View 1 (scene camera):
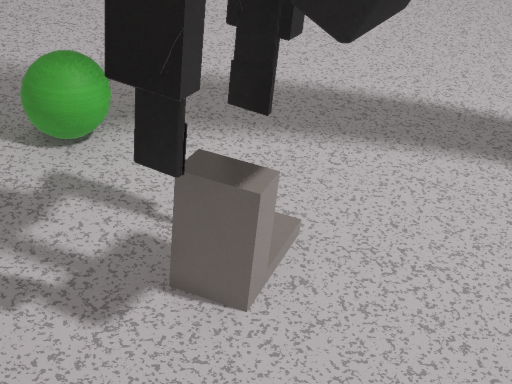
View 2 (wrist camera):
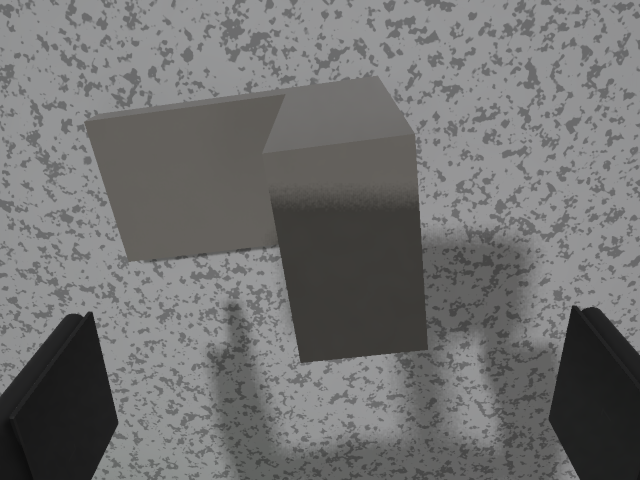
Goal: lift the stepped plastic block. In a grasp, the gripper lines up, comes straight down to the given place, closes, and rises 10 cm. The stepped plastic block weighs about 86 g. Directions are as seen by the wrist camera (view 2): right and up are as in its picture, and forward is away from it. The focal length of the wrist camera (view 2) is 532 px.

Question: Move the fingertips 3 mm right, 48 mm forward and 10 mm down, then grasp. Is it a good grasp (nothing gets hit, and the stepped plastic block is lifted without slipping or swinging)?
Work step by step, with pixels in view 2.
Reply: Open fingertips: (193, 365) and (489, 362)
Their height above the table: 40 mm
Way in: clear.
Between the pads: nothing. They close 10 mm to the side of it.
Answer: No
